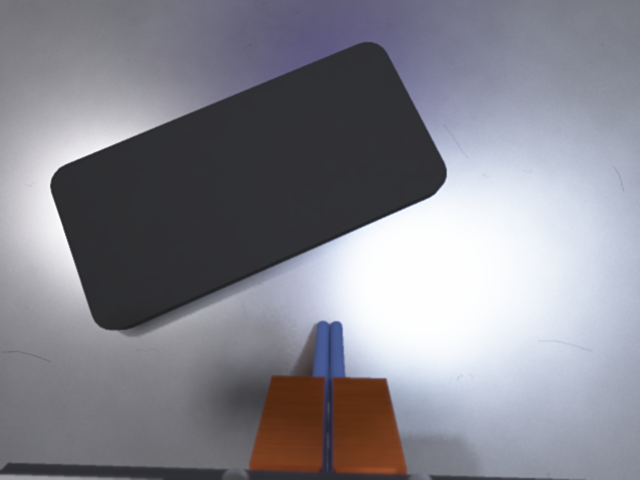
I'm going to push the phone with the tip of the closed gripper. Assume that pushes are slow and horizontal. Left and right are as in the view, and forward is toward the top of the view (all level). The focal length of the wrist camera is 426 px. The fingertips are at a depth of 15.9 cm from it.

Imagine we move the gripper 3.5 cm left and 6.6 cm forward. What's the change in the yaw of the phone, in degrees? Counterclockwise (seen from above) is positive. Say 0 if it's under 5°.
0

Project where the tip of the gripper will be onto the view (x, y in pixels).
(243, 174)

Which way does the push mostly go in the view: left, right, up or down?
up

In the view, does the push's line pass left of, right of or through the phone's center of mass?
Through it

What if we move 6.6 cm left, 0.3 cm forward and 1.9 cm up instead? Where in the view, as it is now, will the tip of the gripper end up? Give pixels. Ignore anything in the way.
(134, 335)

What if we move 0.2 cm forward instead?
(329, 336)

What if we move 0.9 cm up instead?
(329, 341)
